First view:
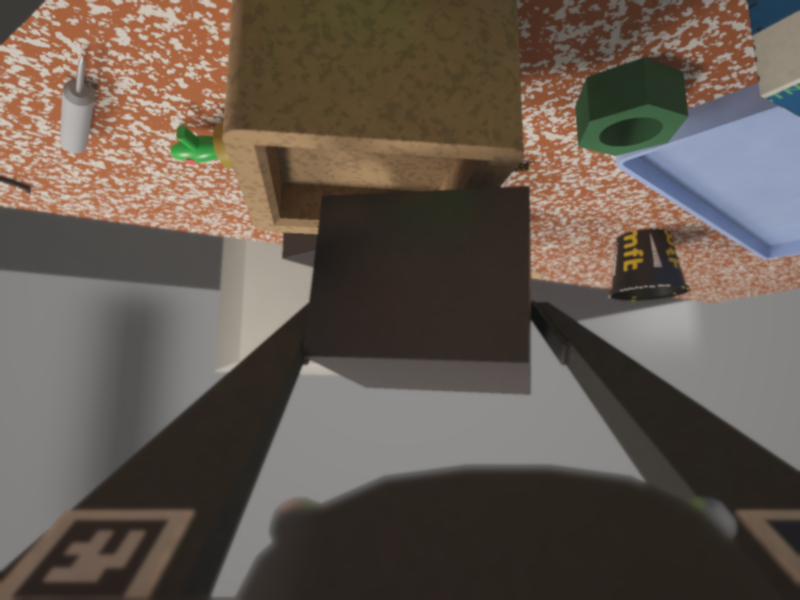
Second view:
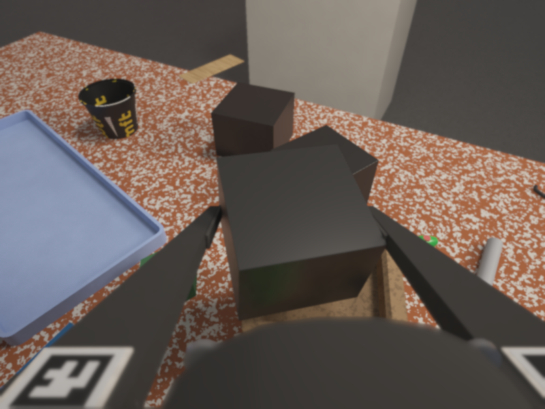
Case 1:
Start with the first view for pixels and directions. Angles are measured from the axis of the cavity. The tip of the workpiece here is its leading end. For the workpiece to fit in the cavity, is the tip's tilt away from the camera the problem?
Yes
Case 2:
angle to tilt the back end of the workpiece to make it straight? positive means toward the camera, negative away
-5.3°
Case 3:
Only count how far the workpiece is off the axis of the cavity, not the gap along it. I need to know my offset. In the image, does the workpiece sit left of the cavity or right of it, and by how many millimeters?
Right of it, 21 mm
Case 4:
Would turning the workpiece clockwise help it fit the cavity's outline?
Yes.
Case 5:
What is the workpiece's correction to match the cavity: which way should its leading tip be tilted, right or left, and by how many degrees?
Left, 4.1 degrees
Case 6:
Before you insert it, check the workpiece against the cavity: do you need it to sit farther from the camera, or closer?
Closer
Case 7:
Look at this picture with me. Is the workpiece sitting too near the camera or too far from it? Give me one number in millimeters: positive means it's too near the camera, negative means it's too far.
-4 mm
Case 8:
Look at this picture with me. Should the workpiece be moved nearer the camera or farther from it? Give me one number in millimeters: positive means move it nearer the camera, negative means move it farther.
+4 mm
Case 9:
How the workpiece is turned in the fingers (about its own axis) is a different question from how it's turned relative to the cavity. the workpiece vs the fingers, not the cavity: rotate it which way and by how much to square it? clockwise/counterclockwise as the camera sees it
clockwise, 13.3°
